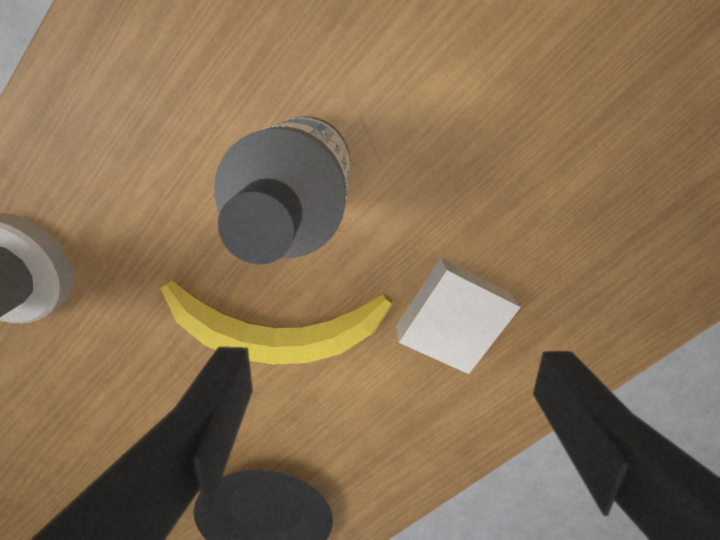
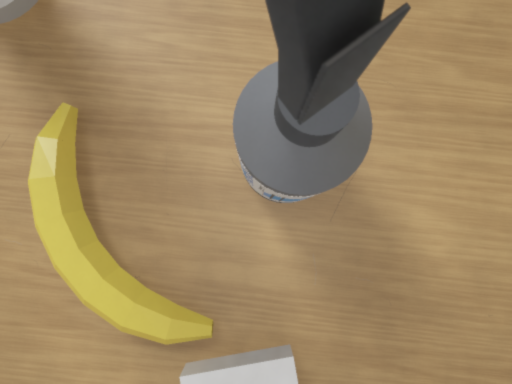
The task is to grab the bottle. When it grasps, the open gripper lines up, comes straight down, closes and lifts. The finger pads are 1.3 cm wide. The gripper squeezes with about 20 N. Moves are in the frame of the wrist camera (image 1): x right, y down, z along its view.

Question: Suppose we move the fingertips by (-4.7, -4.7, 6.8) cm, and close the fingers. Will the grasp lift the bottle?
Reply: Yes
